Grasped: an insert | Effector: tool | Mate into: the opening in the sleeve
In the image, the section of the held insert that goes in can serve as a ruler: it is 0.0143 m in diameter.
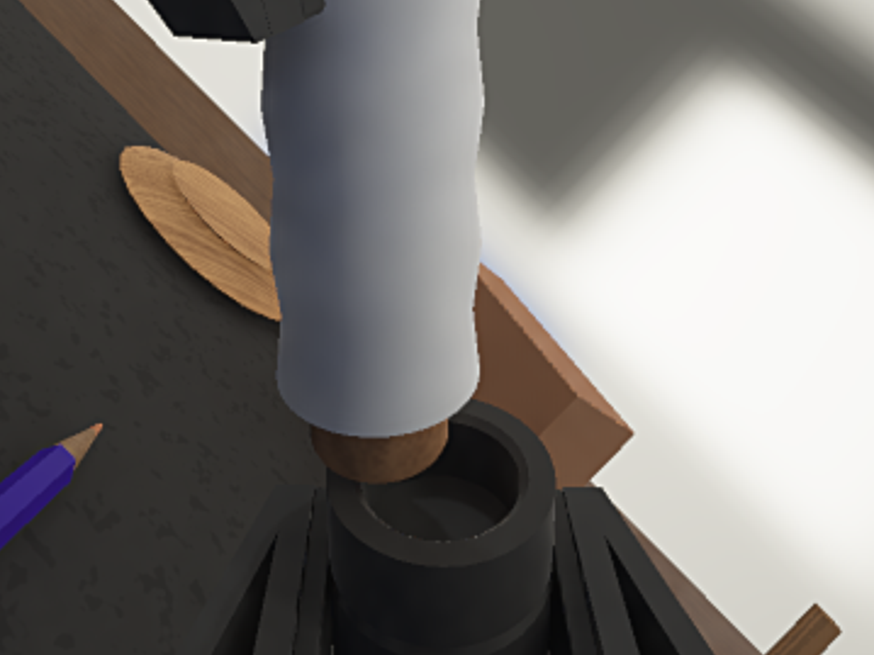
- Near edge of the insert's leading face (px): (377, 483)
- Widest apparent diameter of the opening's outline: 160 px
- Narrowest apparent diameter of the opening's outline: 118 px
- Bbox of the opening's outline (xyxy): [360, 415, 520, 534]
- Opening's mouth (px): (440, 468)
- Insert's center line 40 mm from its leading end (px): (372, 62)
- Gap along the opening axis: 1.3 mm
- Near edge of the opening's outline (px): (444, 534)
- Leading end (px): (379, 434)
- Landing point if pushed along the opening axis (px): (380, 444)
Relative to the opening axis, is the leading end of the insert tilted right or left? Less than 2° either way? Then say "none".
none
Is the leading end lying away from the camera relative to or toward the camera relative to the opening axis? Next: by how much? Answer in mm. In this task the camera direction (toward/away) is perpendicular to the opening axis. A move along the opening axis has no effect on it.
Away, 3.5 mm
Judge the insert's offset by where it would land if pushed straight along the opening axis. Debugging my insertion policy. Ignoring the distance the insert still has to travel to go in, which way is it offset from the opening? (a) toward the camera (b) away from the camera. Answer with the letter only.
b
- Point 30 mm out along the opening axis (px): (441, 192)
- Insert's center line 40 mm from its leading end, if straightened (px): (372, 62)
